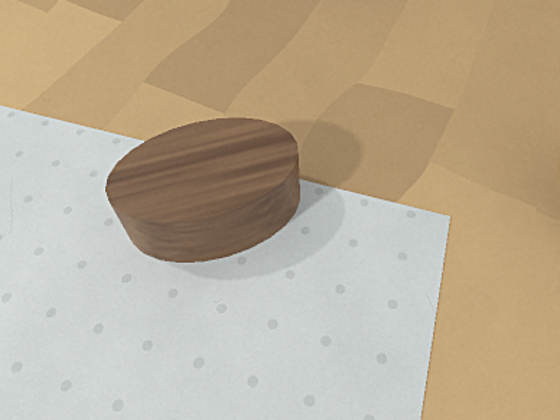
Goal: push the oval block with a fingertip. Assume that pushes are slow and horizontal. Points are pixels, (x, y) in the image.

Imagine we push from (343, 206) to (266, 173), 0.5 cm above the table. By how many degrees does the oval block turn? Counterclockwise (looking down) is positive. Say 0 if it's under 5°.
25
